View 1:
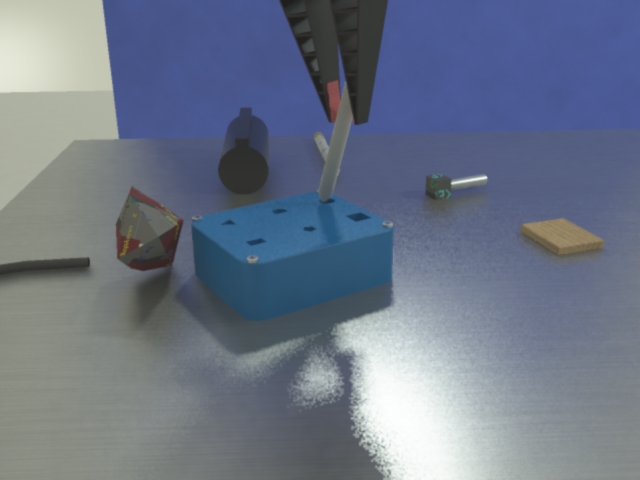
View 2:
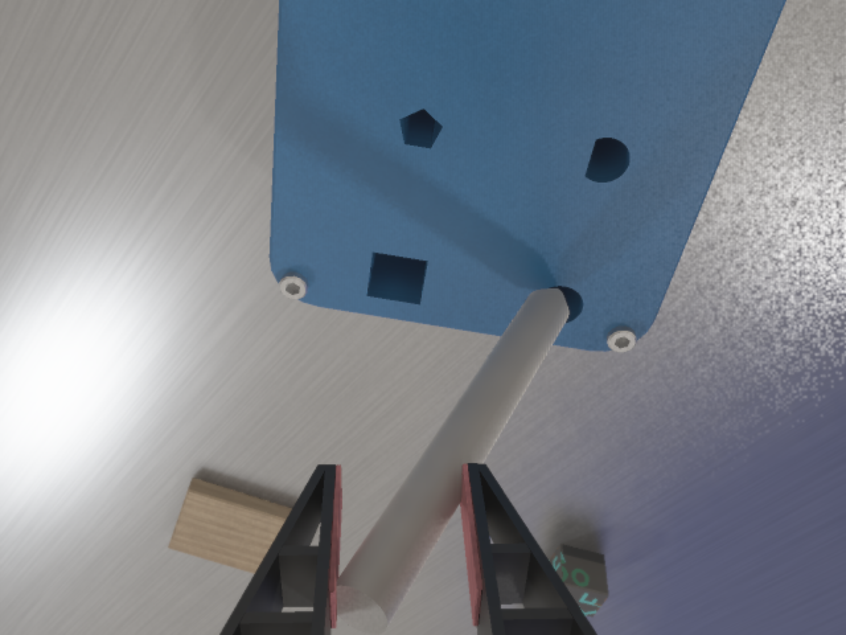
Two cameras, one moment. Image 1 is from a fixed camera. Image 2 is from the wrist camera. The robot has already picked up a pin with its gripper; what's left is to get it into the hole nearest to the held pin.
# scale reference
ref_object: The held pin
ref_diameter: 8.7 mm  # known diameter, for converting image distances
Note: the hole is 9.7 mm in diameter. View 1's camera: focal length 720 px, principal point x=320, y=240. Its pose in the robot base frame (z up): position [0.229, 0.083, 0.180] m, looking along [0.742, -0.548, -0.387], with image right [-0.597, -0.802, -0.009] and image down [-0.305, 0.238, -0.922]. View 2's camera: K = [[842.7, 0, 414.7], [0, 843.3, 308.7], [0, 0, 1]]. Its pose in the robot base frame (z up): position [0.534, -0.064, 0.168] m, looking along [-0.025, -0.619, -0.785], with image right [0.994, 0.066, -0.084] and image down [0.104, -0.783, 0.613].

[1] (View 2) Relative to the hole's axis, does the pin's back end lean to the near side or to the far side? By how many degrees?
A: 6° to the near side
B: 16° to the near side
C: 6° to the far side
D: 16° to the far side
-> A
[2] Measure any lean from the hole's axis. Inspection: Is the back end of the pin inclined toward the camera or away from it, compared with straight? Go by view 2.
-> The back end is inclined 6° toward the camera.
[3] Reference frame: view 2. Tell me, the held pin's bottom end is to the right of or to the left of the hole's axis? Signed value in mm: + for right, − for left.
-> -0.5
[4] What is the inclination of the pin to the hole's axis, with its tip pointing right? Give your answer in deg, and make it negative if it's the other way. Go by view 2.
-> 21
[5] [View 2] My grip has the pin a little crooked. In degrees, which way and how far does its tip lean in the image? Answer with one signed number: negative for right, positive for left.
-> -21°
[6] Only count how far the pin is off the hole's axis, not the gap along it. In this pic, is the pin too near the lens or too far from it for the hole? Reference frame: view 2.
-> Too near
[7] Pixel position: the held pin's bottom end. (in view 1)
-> x=323, y=200
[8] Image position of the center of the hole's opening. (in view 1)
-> x=327, y=200
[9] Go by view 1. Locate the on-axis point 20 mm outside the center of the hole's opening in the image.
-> x=326, y=169
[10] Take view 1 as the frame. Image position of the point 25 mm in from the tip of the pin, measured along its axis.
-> x=332, y=166
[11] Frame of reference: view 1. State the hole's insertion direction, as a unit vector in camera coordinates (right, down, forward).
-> [0.01, 0.92, 0.39]
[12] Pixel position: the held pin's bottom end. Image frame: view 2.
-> x=555, y=295
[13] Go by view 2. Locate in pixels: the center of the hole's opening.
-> x=558, y=305
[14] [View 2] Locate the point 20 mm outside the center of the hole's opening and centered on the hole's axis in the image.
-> x=564, y=372
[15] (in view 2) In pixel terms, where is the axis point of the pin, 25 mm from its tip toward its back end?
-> x=510, y=367
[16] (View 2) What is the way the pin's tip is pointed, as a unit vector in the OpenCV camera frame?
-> [0.44, -0.52, 0.73]
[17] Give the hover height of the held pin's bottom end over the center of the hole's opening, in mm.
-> 1.7 mm
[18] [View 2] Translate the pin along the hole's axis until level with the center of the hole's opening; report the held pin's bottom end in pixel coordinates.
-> x=555, y=289
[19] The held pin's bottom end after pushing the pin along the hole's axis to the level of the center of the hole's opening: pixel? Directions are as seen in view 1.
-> x=323, y=202
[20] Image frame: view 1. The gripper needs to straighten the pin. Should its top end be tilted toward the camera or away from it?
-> away
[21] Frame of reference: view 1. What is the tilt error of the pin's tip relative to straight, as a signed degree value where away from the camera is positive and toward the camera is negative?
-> +18°
